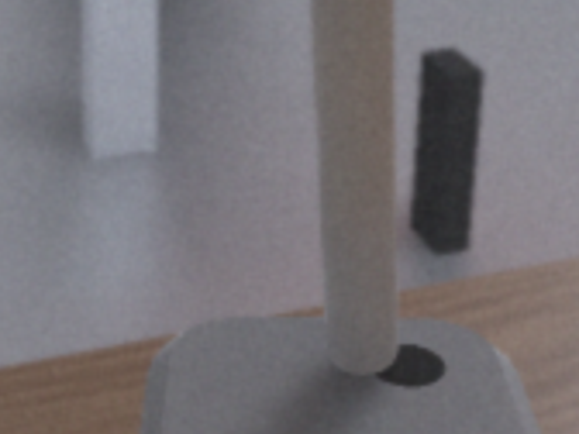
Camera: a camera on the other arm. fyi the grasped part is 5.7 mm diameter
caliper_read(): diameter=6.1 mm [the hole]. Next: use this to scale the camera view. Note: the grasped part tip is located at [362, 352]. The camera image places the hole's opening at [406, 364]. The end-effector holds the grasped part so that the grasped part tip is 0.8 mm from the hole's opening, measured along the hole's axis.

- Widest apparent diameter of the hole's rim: 78 px
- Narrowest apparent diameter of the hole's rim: 43 px
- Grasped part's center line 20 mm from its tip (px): [356, 156]
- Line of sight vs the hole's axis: 58°
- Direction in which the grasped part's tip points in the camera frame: [0.07, 0.88, 0.48]
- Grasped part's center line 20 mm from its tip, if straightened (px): [368, 115]
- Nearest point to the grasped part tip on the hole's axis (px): [407, 356]
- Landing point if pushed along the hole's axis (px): [361, 361]

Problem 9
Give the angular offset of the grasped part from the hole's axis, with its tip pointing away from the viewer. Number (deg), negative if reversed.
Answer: 17

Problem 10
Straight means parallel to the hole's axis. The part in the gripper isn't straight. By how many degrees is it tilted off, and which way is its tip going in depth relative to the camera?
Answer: 17°, tip away from the camera

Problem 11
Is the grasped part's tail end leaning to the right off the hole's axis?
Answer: No
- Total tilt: 17°
